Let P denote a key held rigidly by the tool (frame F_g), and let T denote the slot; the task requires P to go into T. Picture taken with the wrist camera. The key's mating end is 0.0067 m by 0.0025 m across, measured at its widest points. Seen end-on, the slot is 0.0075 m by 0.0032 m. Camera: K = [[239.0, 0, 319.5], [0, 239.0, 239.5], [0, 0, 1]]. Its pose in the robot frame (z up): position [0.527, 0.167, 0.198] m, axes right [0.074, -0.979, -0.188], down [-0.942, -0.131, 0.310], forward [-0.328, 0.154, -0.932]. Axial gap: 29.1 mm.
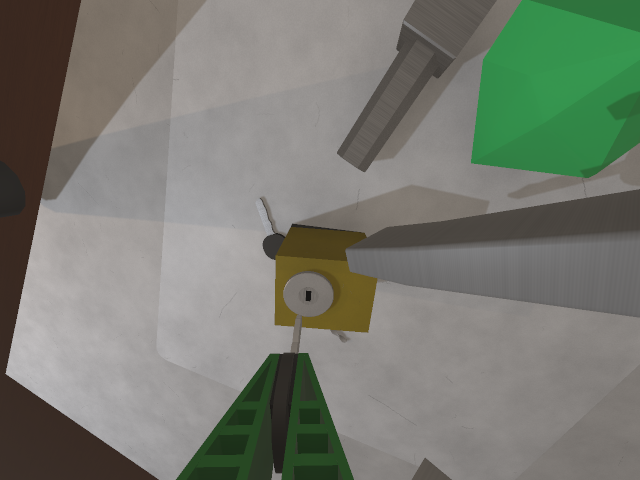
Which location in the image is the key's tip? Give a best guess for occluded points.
[299, 316]
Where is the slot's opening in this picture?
[308, 296]
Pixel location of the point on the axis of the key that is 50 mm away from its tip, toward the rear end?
[285, 418]
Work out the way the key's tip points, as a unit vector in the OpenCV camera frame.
[0.00, -0.31, 0.95]
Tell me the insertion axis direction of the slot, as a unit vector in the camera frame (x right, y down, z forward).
[0.03, -0.33, 0.94]
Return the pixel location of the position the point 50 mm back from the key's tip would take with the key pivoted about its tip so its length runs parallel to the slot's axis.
[281, 420]
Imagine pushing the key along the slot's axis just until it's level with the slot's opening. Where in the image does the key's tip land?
[304, 286]
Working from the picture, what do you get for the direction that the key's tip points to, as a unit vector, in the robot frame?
[-0.02, 0.18, -0.98]
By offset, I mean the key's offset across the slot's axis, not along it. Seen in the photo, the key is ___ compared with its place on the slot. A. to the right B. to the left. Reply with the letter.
B
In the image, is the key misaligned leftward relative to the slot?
Yes
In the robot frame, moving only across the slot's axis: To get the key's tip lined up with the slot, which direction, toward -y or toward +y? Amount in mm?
-y, 2.6 mm
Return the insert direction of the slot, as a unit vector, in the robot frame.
[0.00, 0.16, -0.99]
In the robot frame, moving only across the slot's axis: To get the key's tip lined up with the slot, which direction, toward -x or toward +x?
-x
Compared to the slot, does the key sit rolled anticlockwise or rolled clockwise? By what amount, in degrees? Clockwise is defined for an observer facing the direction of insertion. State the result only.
Anticlockwise, 5.1°
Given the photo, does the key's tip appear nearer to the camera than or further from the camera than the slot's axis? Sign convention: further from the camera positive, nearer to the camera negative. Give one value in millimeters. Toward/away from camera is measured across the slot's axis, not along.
-6.0
